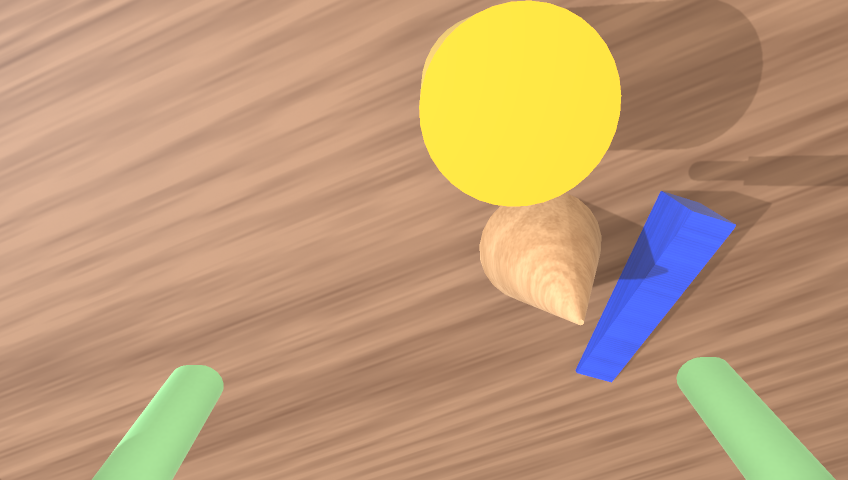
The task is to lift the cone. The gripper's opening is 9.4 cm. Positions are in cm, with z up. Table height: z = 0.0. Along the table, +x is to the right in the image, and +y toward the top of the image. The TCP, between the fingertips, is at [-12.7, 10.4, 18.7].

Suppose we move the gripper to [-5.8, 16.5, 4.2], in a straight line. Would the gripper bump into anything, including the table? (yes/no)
yes

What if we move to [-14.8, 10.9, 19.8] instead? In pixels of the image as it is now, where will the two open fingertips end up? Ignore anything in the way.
[91, 397] and [594, 389]

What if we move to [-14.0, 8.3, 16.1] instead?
[219, 391] and [571, 386]

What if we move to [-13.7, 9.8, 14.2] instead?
[246, 308] and [570, 303]

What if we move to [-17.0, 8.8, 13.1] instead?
[154, 320] and [452, 315]
